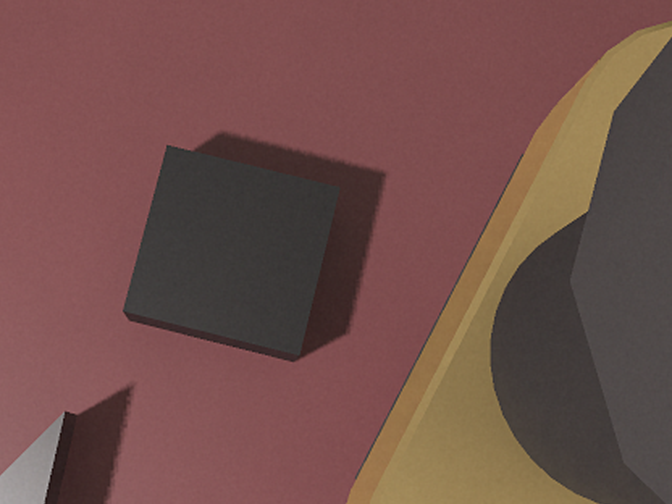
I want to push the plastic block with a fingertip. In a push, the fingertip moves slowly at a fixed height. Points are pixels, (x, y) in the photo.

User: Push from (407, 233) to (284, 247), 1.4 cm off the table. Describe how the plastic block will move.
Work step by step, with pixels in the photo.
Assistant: In the photo, it goes mostly left.
The center of mass is at (231, 255).
The push's line passes through the center of mass.
Pushing left, through the center of mass, slides it with almost no turn.
Answer: It slides along with almost no turn.
